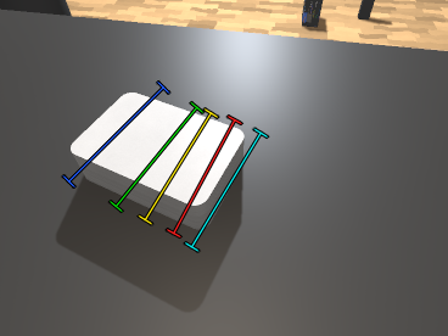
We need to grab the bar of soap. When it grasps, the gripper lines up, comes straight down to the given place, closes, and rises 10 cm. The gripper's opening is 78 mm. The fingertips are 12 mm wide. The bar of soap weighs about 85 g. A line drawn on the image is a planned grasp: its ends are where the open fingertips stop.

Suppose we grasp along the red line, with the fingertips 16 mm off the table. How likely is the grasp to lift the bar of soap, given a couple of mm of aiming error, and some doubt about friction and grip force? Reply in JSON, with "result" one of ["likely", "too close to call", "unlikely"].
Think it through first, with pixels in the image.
Open fingertips: (173, 233) and (234, 120)
Way in: clear.
The fingers overlap it by 8 mm from their tips.
Width at the pads: 53 mm
Once gripped, the pads press on it head-on.
Weight: about 85 g
Center of mass: (162, 154), 30 mm horizontally from the middle of where it's gripped
The pads can hold that.
Answer: {"result": "likely"}
